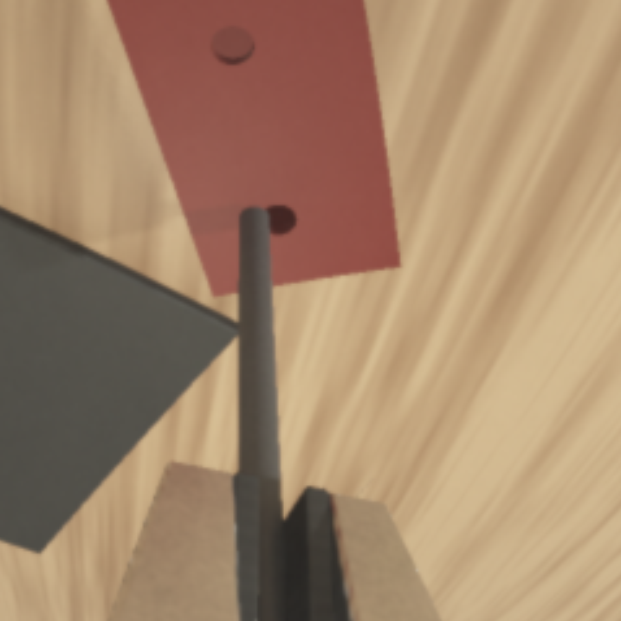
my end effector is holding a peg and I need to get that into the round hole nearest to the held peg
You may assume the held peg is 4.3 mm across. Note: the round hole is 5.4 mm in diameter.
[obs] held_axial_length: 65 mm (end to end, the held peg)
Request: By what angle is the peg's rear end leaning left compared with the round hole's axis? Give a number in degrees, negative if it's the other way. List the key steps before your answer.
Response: Tip at (253, 218)
50 mm back along its center line: (260, 510)
If it were straight, that would be at (252, 513)
The difference has a component of 8.1 px right
At about 10.4 px/mm, that's 8.1 / 10.4 = 0.8 mm
Its rear end leans asin(0.8 / 50) = 1° that way, so its tip points left
Answer: -1

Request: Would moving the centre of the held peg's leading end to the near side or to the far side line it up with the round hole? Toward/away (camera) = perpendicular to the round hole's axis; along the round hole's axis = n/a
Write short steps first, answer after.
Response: Tip at (253, 218), round hole at (278, 220)
Gap along the axis ≈ 1.4 mm
Pushed straight in, it lands at (253, 213)
Its miss has a component of 6.7 px to the near side
Scale that way ≈ 5.64 px/mm
Offset = 6.7 / 5.64 = 1.2 mm
Answer: far side

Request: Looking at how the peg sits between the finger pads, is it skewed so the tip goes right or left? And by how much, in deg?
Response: 1° left

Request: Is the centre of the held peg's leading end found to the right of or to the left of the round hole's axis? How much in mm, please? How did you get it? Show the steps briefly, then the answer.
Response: Tip at (253, 218), round hole at (278, 220)
Gap along the axis ≈ 1.4 mm
Pushed straight in, it lands at (253, 213)
Its miss has a component of 24.2 px left
Scale that way ≈ 6.92 px/mm
Offset = 24.2 / 6.92 = 3.5 mm
Answer: 3.5 mm left
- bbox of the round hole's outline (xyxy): [259, 204, 296, 235]
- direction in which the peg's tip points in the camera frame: [-0.03, -0.82, 0.57]
